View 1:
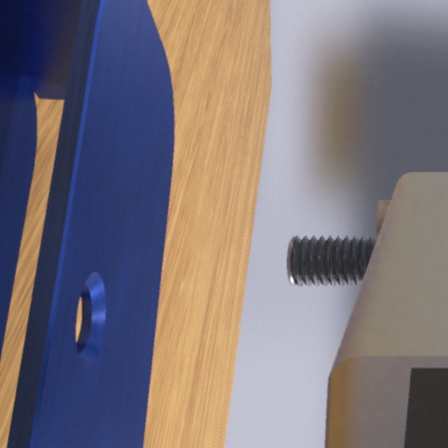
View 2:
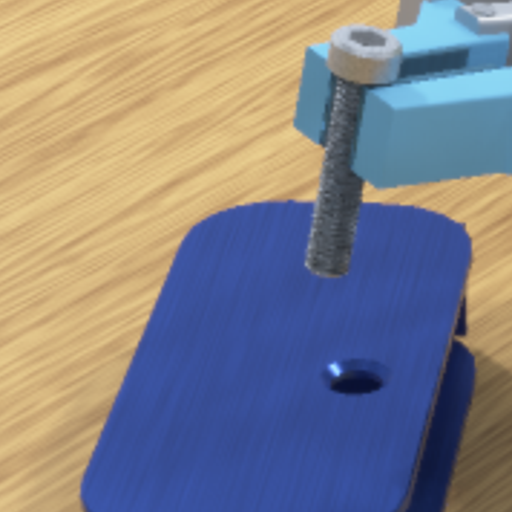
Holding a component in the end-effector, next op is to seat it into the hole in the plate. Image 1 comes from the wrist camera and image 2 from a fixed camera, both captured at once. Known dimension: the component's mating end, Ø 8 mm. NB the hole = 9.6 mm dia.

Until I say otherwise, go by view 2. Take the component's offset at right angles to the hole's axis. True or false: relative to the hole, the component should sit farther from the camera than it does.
True

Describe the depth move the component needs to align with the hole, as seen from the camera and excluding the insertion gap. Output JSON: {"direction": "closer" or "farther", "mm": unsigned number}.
{"direction": "farther", "mm": 8.8}

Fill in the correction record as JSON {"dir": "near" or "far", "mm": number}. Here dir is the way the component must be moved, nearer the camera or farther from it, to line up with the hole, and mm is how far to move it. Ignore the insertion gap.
{"dir": "far", "mm": 8.8}

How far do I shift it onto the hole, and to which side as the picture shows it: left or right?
4.3 mm to the right

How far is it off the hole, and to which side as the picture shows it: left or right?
4.3 mm to the left

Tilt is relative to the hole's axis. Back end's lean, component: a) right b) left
a

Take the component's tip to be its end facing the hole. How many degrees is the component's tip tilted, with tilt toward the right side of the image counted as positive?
-12°
